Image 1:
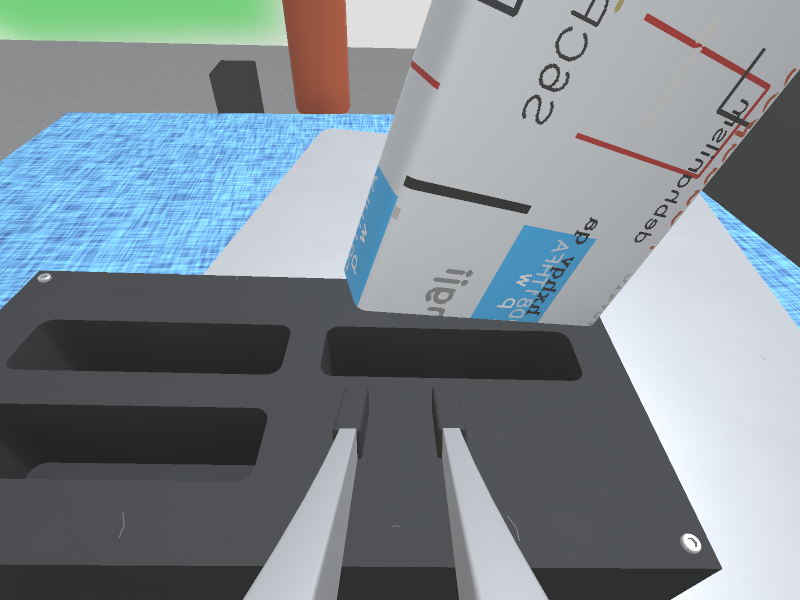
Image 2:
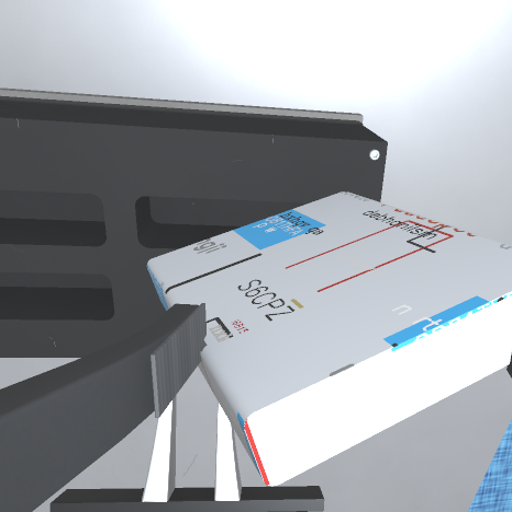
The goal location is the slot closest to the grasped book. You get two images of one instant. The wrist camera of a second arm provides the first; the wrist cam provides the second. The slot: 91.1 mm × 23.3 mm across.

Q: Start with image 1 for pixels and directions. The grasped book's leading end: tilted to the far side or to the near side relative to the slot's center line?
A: Near side
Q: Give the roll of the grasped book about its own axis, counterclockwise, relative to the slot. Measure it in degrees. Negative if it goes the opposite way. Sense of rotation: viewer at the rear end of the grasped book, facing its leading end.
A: +17
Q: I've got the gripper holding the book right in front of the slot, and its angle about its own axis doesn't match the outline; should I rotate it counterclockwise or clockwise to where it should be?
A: Rotate it 17° clockwise.
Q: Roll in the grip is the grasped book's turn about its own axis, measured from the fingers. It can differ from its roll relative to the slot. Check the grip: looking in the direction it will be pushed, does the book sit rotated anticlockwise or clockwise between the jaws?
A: It sits rotated anticlockwise between the jaws.
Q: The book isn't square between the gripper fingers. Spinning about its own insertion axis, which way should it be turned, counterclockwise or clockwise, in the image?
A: clockwise
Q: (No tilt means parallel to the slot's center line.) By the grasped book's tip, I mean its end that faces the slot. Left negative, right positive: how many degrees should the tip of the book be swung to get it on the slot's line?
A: 16°
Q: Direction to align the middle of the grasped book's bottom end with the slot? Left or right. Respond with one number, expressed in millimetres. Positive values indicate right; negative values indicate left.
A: -6
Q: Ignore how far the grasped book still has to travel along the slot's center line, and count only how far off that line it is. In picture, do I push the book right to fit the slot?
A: No
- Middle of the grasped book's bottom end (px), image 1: x=479, y=298
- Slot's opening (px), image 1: x=450, y=352
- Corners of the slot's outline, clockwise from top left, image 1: x=327, y=326, x=566, y=331, x=585, y=381, x=318, y=375
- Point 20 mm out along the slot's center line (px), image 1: x=457, y=312
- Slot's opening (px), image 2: x=243, y=226
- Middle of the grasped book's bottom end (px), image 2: x=259, y=245
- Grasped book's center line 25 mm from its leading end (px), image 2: x=281, y=262
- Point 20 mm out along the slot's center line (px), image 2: x=243, y=240
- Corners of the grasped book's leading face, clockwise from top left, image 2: x=144, y=261, x=347, y=189, x=356, y=233, x=163, y=307
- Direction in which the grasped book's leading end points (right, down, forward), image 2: [-0.44, -0.35, 0.83]
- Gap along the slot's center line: 26 mm
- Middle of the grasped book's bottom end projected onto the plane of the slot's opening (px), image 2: x=257, y=226
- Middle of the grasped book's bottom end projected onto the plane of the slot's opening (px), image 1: x=468, y=352
